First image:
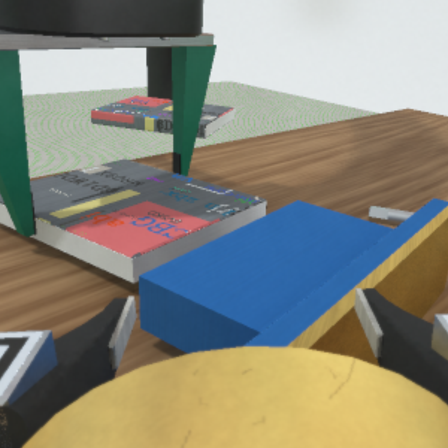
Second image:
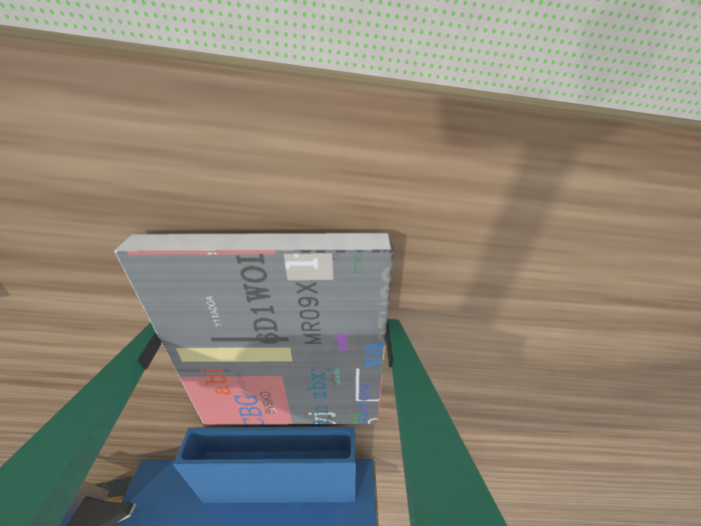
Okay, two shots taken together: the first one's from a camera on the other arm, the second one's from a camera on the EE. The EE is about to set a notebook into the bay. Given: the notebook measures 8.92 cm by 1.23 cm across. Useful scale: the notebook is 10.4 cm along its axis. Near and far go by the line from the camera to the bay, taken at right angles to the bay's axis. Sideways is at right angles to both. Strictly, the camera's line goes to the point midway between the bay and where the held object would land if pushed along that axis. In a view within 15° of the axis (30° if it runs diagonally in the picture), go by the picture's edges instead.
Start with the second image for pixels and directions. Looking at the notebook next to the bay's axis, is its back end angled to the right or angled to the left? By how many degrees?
1 deg right
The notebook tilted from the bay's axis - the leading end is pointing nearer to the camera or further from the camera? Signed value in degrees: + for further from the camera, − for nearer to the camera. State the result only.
-1
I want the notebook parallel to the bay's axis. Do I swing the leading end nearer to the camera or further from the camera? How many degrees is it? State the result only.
1 deg further
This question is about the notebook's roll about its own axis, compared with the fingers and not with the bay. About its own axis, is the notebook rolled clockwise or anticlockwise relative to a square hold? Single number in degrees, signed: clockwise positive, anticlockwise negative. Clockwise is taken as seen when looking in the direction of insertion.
0
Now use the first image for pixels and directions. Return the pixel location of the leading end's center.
(210, 235)
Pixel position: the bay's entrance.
(231, 253)
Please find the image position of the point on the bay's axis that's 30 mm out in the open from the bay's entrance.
(175, 231)
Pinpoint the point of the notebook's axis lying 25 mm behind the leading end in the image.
(169, 221)
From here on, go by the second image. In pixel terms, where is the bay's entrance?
(267, 444)
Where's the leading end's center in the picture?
(292, 413)
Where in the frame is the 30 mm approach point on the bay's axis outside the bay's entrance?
(258, 416)
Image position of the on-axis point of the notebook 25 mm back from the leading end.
(286, 384)
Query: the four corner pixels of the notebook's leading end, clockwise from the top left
(211, 403), (376, 402), (377, 422), (203, 423)
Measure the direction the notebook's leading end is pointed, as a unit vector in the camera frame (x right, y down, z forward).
[0.00, 0.82, 0.58]
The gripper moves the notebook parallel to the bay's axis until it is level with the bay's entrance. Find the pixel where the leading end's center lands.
(297, 434)
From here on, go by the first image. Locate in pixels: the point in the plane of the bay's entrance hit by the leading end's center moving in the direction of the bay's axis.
(253, 252)
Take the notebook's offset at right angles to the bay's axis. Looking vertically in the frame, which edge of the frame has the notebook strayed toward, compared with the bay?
The top edge
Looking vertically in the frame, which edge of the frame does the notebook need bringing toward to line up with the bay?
The bottom edge
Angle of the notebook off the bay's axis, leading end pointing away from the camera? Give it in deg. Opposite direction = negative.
-1
